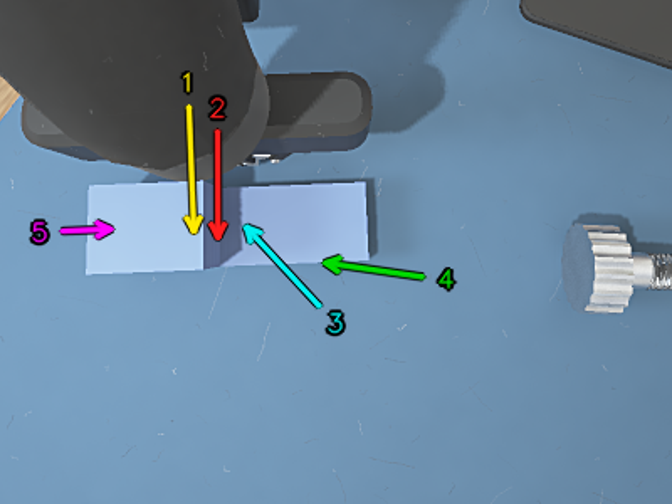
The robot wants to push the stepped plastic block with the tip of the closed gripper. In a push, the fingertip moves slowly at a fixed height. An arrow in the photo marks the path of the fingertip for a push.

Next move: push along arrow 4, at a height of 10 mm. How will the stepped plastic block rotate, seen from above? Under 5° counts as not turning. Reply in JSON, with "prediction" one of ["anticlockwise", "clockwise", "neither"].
{"prediction": "neither"}
